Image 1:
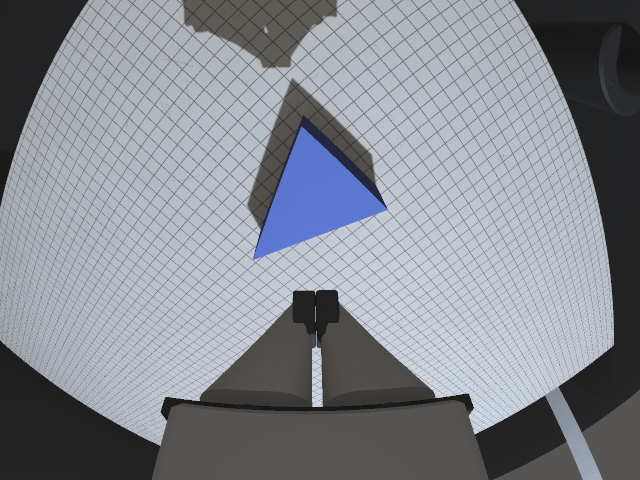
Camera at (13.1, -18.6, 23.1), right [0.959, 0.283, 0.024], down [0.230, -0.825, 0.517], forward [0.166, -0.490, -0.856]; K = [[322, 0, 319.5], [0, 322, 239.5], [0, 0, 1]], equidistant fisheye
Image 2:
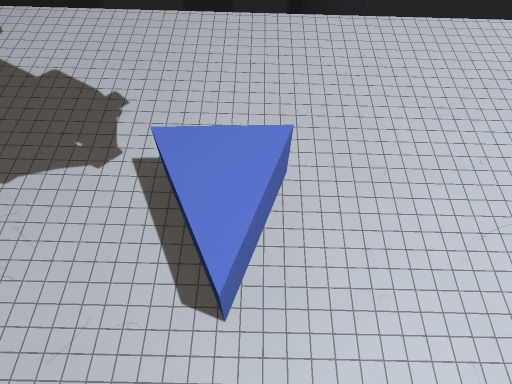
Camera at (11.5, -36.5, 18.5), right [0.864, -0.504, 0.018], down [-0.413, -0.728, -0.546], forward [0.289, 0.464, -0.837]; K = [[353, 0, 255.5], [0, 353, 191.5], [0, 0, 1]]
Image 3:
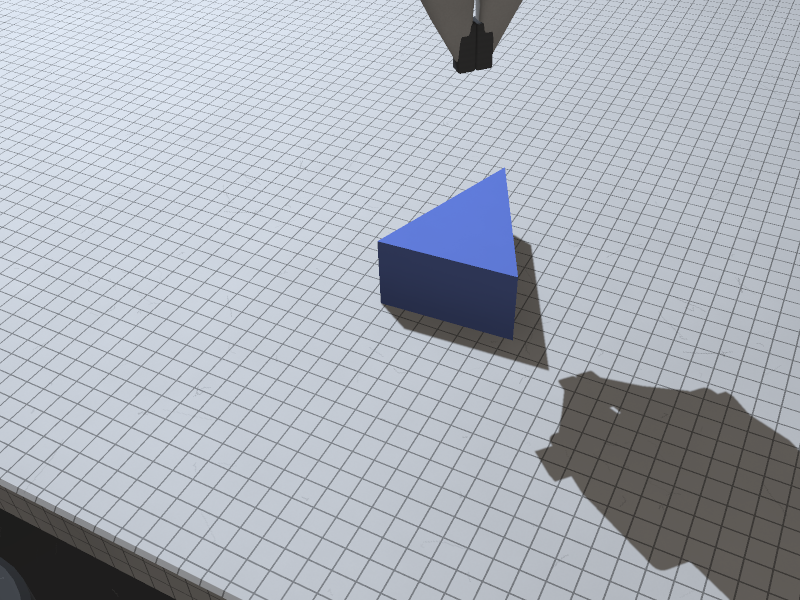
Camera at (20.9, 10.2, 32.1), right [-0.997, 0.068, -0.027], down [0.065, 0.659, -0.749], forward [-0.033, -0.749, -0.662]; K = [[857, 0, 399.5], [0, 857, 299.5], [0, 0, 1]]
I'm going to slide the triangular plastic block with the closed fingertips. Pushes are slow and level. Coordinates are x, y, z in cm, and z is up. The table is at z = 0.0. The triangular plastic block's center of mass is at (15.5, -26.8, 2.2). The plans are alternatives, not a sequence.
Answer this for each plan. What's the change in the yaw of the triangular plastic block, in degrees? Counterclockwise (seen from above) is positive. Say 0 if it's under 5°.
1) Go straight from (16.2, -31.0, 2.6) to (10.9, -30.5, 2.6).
-24
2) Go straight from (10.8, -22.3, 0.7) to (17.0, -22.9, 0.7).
-49
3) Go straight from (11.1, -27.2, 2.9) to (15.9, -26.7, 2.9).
0
